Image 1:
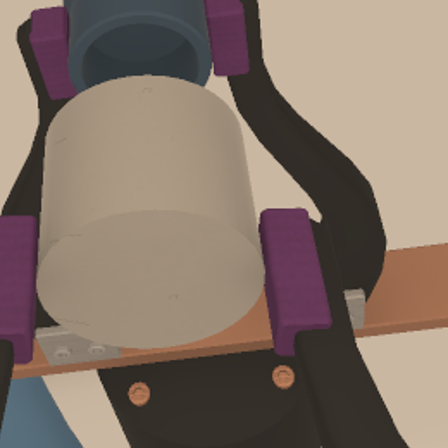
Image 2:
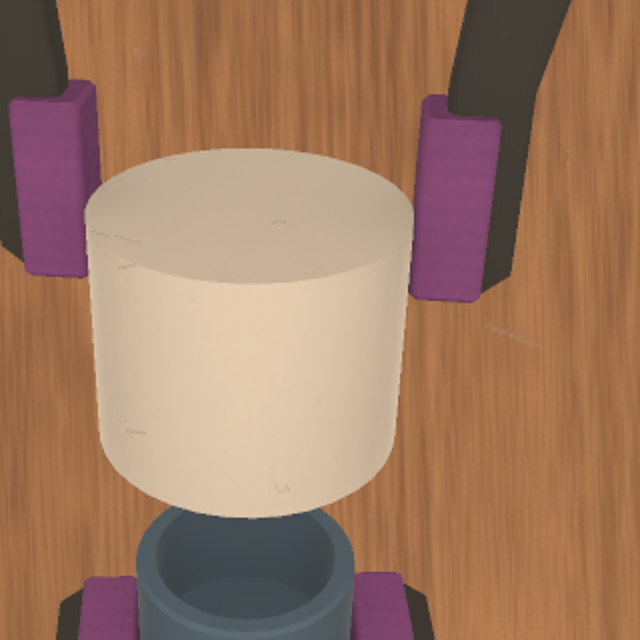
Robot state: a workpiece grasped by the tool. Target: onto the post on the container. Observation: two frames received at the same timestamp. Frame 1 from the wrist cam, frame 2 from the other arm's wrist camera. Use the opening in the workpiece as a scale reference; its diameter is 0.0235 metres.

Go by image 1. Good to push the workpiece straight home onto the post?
Yes. It's lined up and straight, so slide it straight on.
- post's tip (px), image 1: [140, 68]
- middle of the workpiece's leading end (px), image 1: [144, 146]
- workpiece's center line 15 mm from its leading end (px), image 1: [148, 233]
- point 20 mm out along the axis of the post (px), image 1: [145, 167]
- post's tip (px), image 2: [245, 552]
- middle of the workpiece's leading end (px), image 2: [246, 423]
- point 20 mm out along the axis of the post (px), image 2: [247, 389]
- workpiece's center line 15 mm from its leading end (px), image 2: [248, 284]
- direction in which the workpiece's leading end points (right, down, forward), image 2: [0.00, 0.88, 0.48]
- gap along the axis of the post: 16.1 mm
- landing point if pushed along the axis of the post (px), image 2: [245, 552]
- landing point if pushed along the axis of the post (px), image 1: [140, 68]
